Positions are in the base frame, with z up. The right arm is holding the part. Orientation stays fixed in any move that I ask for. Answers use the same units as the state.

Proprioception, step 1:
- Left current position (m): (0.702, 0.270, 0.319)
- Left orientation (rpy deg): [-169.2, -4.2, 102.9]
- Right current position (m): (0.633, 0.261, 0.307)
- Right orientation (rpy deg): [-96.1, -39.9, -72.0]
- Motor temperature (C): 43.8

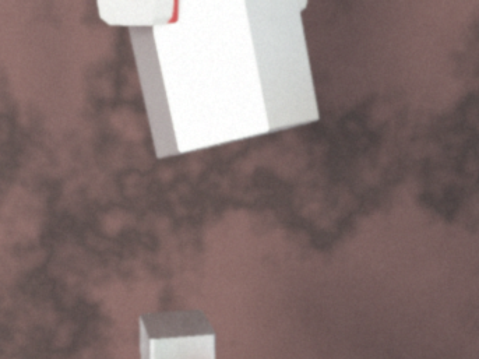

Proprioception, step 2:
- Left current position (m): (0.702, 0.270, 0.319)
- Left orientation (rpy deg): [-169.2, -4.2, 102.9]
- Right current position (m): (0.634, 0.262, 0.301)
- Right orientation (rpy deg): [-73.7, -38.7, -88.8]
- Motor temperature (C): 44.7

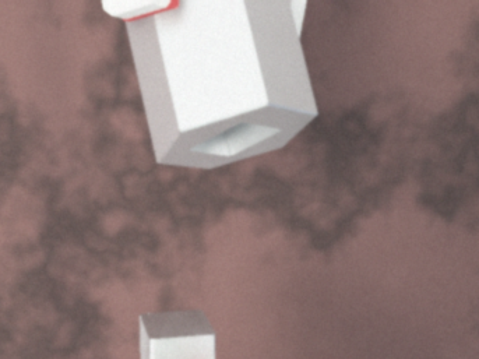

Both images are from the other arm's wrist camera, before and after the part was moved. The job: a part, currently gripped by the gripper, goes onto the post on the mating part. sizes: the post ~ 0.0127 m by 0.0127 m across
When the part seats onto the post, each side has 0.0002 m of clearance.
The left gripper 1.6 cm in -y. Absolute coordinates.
(0.702, 0.254, 0.319)
